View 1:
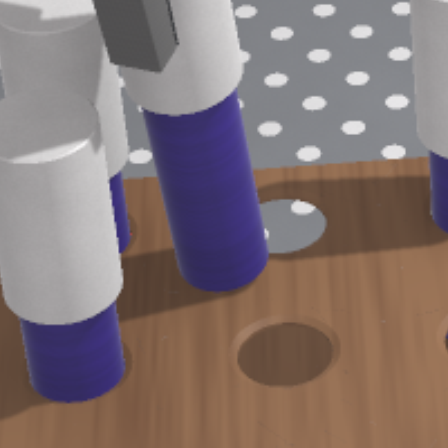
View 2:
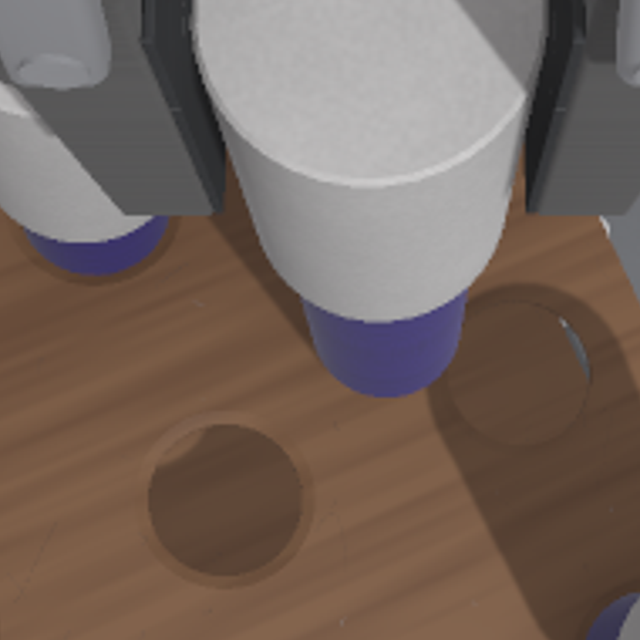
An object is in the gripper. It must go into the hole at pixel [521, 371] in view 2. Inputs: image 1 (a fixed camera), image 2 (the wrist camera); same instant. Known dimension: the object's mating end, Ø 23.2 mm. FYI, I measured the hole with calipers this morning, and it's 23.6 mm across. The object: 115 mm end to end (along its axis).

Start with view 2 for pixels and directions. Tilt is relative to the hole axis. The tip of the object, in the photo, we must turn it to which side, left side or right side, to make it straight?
left

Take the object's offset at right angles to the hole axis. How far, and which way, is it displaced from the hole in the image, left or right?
21.9 mm left

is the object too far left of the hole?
yes

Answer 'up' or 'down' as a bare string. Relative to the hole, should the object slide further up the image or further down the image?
down
